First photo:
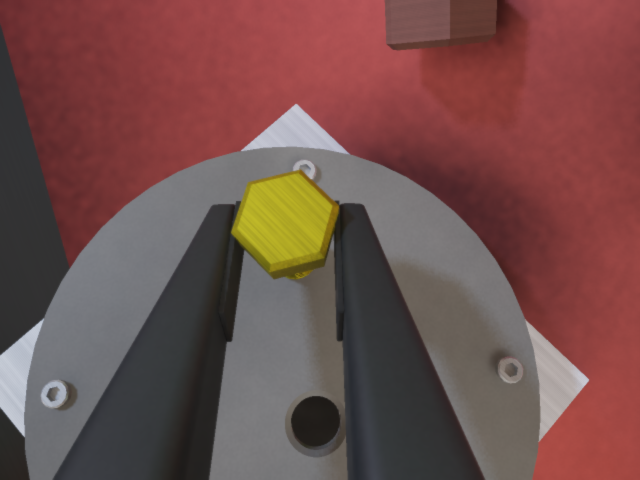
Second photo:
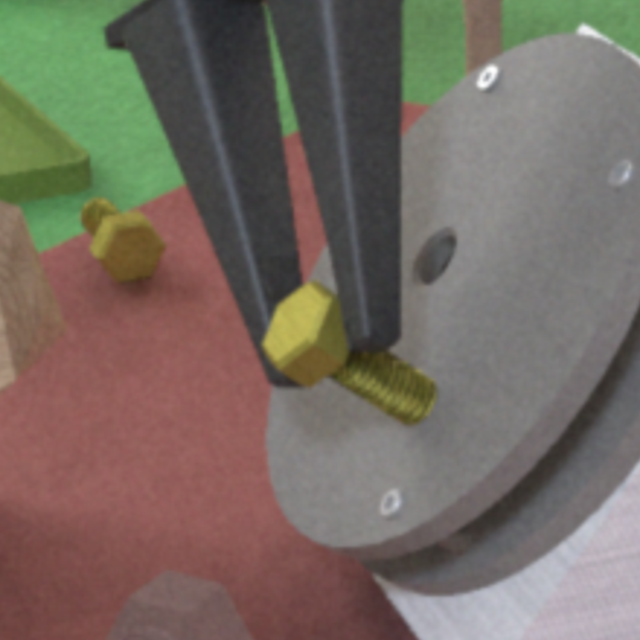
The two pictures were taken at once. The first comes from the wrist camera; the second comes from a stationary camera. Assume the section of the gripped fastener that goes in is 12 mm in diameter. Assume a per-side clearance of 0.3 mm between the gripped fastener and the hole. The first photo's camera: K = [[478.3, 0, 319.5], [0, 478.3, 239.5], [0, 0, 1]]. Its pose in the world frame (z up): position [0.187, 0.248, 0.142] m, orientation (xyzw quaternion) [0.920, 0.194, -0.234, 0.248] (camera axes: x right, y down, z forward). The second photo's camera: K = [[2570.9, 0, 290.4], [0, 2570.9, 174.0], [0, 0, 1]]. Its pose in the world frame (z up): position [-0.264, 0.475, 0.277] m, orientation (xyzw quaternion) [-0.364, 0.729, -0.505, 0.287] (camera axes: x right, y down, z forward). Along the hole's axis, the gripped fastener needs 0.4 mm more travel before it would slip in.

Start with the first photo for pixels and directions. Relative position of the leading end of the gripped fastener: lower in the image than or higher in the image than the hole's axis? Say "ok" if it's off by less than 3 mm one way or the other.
higher

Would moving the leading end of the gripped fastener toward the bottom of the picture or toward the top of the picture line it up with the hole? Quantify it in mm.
41 mm down

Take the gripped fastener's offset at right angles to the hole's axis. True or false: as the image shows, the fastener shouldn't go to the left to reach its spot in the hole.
True

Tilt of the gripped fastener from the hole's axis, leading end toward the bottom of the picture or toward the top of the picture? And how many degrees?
0 deg

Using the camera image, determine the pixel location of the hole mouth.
[316, 423]

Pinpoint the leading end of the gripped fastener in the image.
[295, 257]

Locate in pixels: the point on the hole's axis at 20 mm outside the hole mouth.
[319, 434]

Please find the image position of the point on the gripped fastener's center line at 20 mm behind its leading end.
[290, 239]

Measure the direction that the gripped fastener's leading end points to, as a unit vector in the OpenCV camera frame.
[0.00, 0.25, 0.97]

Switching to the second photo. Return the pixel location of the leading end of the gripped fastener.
[420, 403]

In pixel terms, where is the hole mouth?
[434, 257]

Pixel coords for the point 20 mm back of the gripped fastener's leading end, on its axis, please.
[351, 359]

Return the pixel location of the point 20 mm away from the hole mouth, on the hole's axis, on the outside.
[366, 215]

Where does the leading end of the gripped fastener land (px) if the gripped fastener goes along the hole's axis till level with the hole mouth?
[421, 404]

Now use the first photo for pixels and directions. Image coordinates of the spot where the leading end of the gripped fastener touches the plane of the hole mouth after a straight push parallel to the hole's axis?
[295, 258]

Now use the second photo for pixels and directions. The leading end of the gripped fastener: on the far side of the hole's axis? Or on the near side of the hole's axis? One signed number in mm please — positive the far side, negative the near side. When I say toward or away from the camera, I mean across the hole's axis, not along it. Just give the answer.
-30

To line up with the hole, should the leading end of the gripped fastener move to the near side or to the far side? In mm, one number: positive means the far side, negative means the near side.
30

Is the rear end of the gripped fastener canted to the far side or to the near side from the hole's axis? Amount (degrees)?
2 deg to the near side
